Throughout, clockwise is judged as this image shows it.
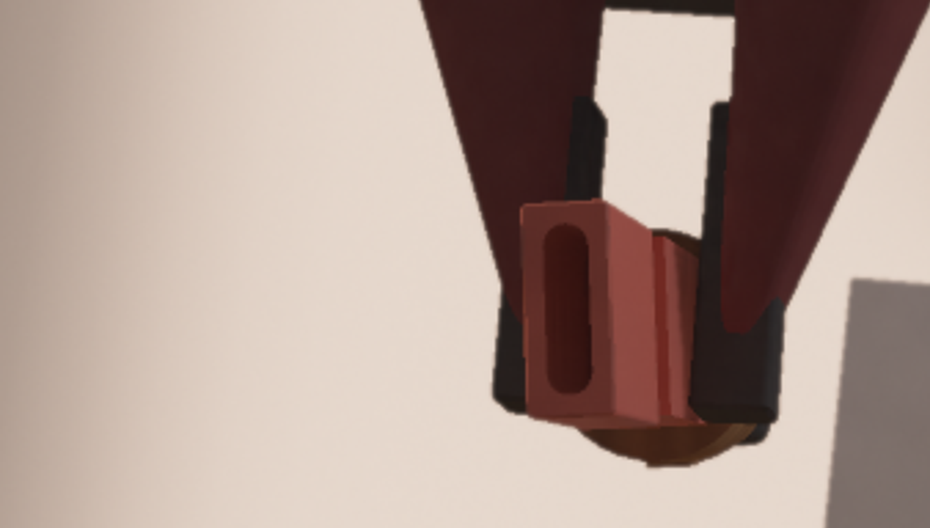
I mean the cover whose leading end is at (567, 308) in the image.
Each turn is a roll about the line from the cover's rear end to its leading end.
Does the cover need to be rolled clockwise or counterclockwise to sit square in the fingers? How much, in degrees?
5° clockwise

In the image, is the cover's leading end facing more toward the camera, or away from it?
Toward
